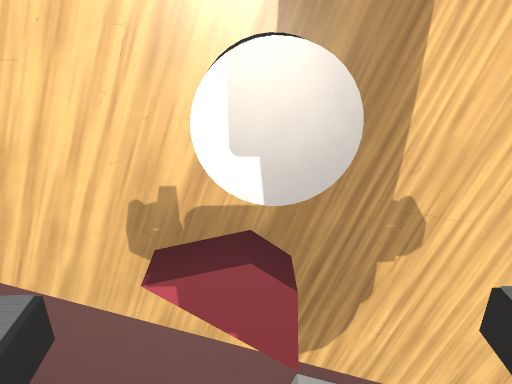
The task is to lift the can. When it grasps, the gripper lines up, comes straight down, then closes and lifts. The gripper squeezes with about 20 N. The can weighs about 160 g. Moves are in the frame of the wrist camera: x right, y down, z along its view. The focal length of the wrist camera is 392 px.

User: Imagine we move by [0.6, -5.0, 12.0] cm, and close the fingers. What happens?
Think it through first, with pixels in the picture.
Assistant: Open fingertips: [178, 150] and [364, 148]
Their height above the table: 2.3 cm
Way in: clear.
The fingers overlap it by 1.2 cm from their tips.
Width at the pads: 8.2 cm
Once gripped, the pads press on it about 10° from head-on.
Weight: about 160 g
Center of mass: [274, 119], 1.5 cm horizontally from the middle of where it's gripped
The pads can hold that.
Answer: It's held firmly, and lifts cleanly.

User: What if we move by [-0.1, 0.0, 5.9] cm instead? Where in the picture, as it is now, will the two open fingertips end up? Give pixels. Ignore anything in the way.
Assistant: [129, 267] and [392, 262]
